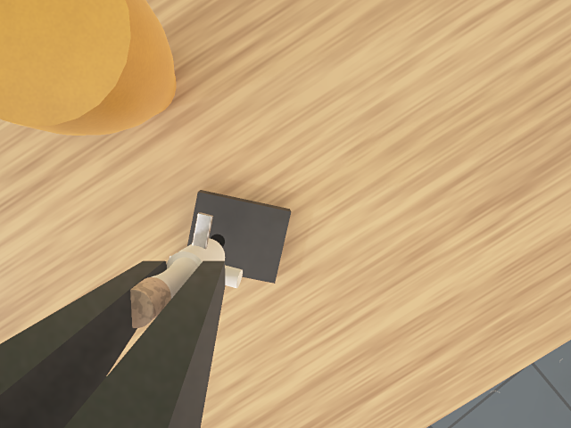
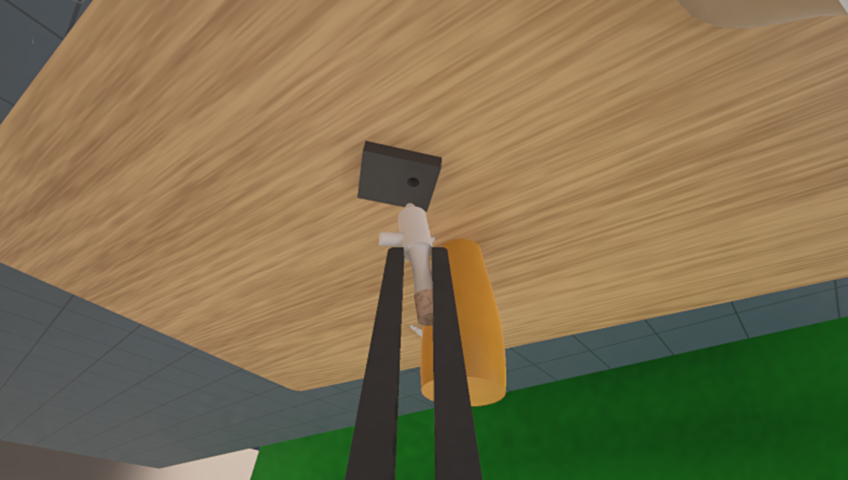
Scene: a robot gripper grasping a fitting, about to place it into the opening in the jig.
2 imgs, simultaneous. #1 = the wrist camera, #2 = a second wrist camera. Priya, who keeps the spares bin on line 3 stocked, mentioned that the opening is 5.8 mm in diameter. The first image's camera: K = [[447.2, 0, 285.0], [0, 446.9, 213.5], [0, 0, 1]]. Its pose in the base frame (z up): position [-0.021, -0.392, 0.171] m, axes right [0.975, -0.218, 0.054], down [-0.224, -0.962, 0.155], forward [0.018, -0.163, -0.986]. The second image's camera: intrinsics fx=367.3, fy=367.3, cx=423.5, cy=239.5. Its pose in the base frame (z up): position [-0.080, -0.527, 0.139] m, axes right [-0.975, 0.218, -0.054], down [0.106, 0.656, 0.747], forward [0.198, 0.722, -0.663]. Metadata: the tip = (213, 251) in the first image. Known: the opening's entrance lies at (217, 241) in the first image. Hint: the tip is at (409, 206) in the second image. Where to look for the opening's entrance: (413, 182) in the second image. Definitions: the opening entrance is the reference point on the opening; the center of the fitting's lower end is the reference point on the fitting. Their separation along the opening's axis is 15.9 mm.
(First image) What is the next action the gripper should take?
Swing the fitting's back end 12° right, pivoting on its tip. Then push it straight in.
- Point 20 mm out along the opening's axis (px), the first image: (211, 254)
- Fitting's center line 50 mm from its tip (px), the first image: (145, 301)
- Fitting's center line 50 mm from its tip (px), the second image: (428, 306)
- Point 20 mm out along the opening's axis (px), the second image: (409, 212)
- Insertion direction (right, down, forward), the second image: [0.05, -0.75, 0.66]
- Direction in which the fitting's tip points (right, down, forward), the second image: [-0.15, -0.75, 0.65]
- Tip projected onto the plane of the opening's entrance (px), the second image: (412, 182)
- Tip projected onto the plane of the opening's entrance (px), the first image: (218, 241)
